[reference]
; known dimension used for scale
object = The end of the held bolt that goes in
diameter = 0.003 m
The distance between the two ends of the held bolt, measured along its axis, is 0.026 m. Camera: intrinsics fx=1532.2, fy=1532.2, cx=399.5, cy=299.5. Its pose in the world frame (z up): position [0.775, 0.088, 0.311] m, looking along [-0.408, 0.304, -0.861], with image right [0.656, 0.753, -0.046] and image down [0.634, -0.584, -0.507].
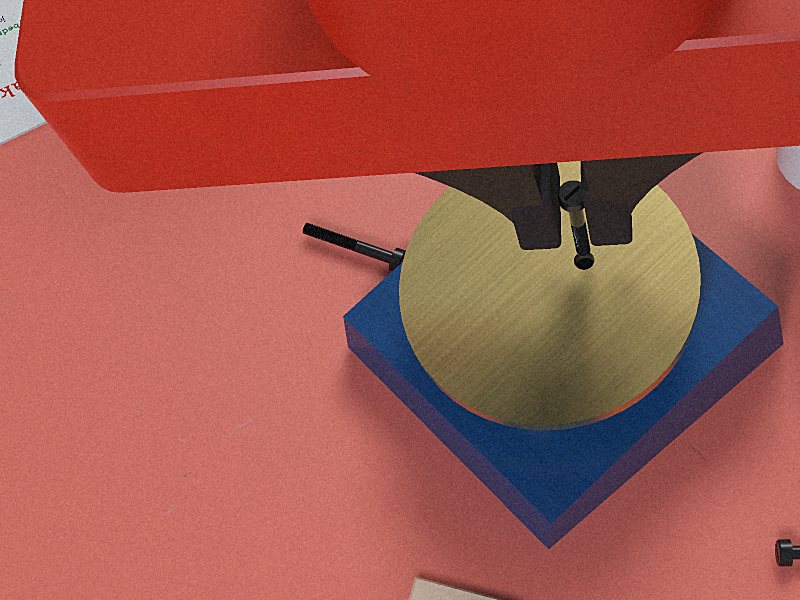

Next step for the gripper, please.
It's lined up and straight, so slide it straight in.

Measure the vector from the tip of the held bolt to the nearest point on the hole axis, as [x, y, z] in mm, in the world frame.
[-0.5, 0.0, 0.0]

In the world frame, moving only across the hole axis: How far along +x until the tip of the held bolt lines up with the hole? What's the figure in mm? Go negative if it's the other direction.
-0.5

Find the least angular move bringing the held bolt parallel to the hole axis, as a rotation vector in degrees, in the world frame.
[0, 0, 0]
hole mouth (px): [584, 260]
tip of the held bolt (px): [583, 250]
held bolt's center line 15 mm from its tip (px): [577, 218]
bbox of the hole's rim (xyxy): [573, 251, 594, 269]
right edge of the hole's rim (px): [594, 258]
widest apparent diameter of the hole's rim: 21 px
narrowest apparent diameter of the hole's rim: 19 px
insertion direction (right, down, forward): [0.19, 0.39, 0.90]
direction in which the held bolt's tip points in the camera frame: [0.19, 0.39, 0.90]
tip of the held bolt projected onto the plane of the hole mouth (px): [585, 262]
